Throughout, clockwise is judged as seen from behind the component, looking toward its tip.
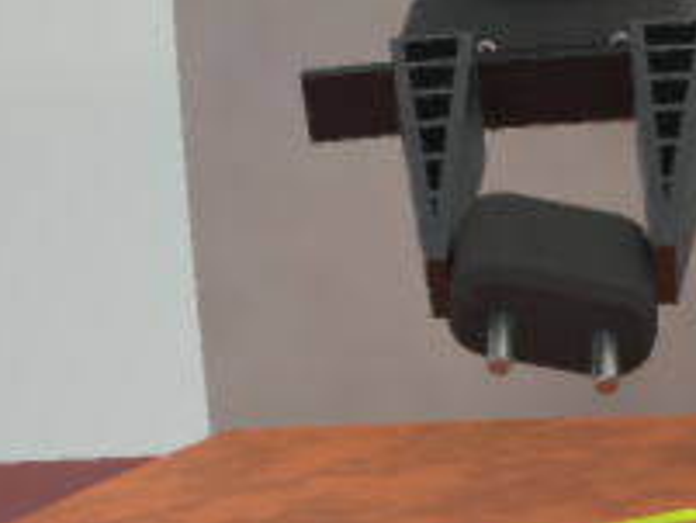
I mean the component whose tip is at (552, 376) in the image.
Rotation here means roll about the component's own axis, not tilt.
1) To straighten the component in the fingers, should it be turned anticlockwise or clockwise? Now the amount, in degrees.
17° clockwise

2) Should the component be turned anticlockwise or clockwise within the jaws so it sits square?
Clockwise
